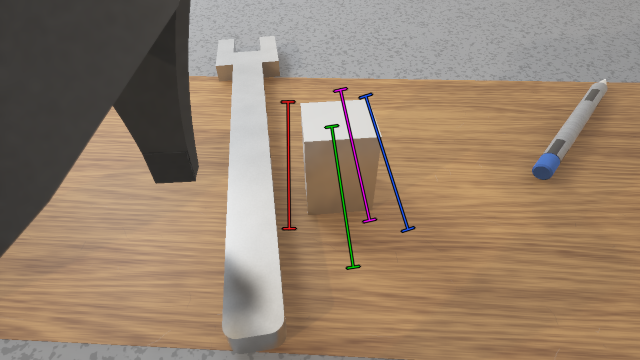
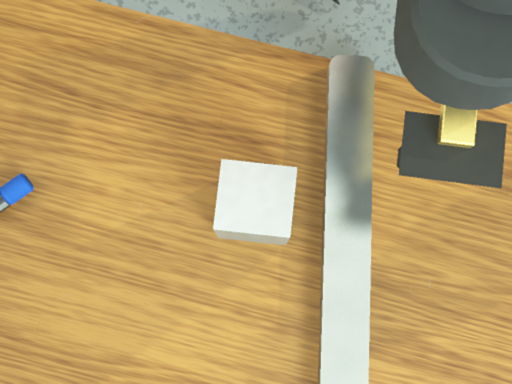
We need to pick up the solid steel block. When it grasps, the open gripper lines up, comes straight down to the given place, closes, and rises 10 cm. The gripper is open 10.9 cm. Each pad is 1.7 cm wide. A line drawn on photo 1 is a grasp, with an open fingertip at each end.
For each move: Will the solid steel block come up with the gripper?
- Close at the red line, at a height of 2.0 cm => No.
